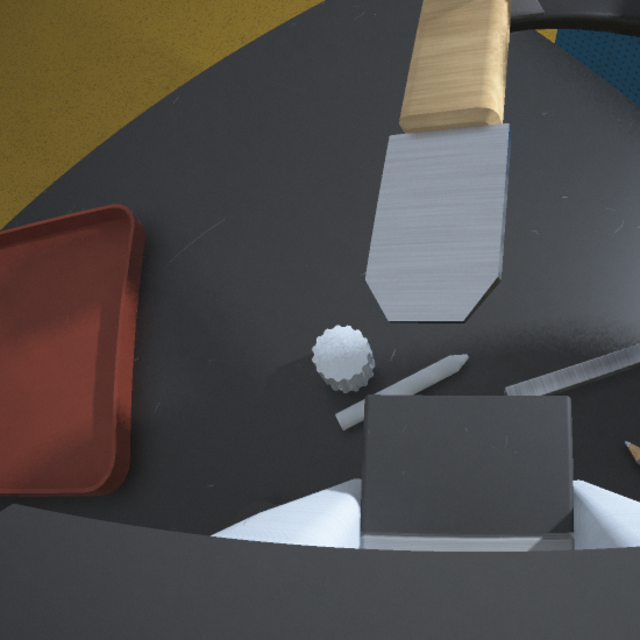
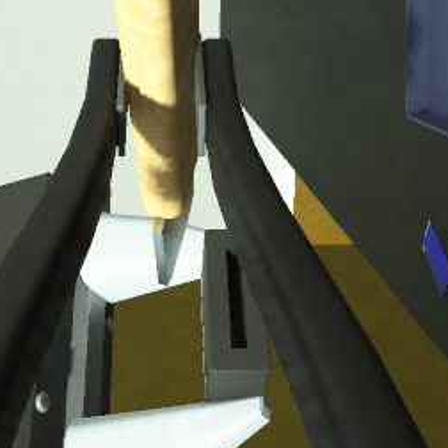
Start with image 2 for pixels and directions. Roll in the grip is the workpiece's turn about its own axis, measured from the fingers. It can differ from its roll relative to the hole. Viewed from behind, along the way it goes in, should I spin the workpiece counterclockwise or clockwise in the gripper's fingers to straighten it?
counterclockwise

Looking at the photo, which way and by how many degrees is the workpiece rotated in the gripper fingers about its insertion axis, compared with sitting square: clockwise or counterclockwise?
clockwise, 16°

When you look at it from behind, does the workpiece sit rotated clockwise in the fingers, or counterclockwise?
clockwise

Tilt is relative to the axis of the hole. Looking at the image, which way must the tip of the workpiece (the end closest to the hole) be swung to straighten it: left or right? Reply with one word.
left

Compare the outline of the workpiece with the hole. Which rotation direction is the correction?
Counterclockwise

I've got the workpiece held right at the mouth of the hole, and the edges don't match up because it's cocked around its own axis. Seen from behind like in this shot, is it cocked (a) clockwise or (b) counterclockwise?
a

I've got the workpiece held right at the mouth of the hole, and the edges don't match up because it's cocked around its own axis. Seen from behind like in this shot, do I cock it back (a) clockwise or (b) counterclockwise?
b

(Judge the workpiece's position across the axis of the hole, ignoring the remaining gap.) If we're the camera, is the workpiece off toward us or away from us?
away from us

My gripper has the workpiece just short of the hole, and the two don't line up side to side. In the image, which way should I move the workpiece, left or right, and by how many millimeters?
Right, 16 mm

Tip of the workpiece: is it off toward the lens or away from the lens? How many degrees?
Away from the lens, 5°

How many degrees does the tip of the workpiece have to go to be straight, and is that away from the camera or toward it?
5°, toward the camera
